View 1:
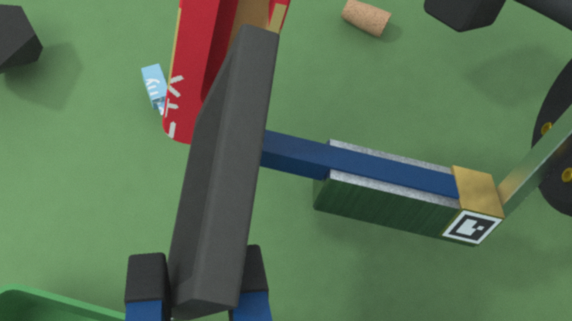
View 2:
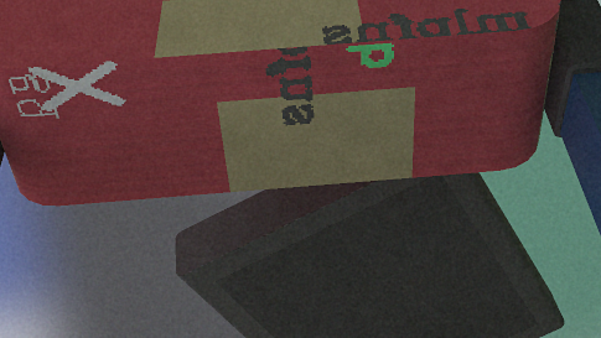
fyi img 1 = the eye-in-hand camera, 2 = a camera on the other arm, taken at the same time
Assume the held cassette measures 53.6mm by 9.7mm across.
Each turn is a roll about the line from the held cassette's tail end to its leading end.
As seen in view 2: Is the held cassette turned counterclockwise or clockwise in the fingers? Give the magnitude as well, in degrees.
14.7° counterclockwise

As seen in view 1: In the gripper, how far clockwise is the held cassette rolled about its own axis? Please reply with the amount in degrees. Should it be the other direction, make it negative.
14.7

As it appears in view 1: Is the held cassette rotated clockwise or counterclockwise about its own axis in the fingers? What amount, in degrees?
14.7° clockwise

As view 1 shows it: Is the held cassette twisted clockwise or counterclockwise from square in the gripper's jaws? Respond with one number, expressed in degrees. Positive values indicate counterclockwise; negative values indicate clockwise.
-14.7
